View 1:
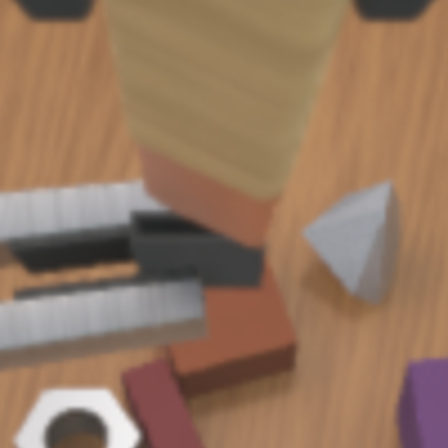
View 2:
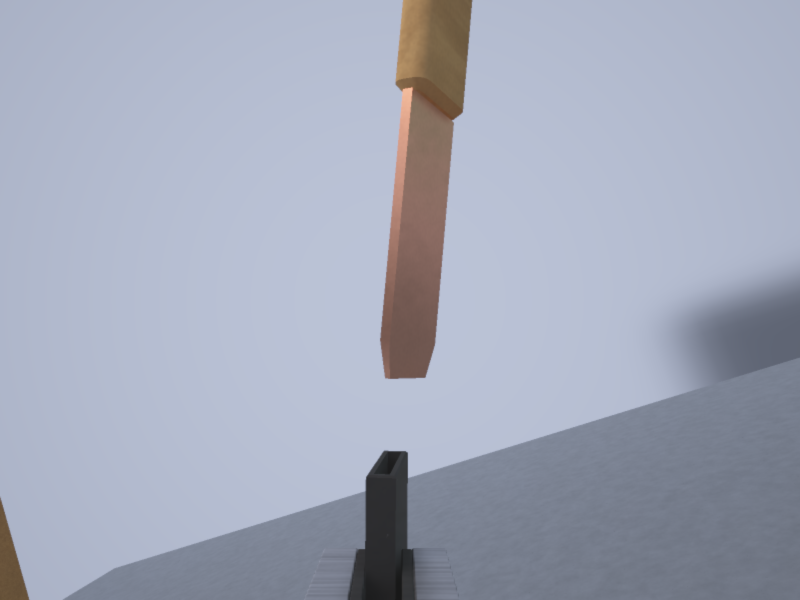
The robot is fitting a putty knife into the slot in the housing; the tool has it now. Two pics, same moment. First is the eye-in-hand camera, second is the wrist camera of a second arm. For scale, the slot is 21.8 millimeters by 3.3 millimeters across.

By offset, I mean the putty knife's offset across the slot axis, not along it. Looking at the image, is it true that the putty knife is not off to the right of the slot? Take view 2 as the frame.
No

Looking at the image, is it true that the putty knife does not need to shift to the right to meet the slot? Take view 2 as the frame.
Yes

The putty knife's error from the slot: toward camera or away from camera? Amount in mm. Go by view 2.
Away from camera, 1 mm.

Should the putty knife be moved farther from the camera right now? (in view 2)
No

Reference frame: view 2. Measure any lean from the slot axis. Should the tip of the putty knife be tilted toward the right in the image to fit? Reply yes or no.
yes

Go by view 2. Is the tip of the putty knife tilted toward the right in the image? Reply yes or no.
no
